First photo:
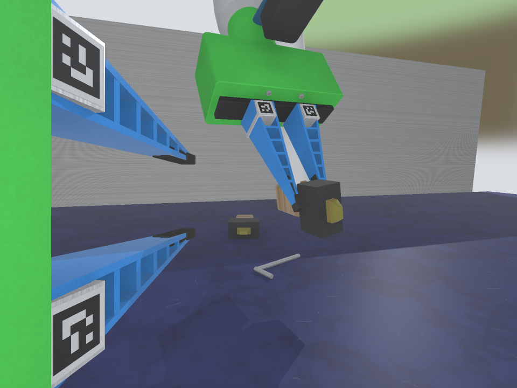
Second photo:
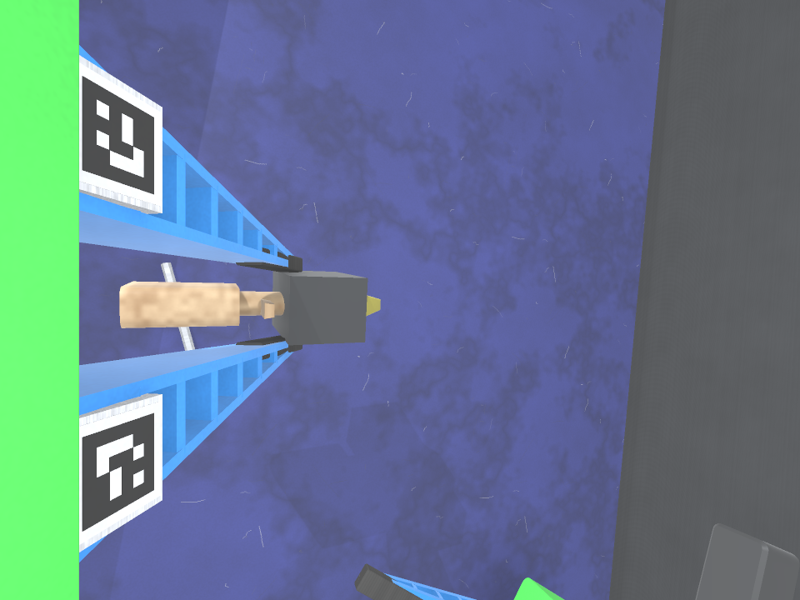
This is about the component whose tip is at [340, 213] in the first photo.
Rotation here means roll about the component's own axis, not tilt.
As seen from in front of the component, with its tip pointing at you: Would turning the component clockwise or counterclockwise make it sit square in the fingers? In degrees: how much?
7 degrees clockwise

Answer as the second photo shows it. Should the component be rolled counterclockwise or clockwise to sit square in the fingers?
counterclockwise
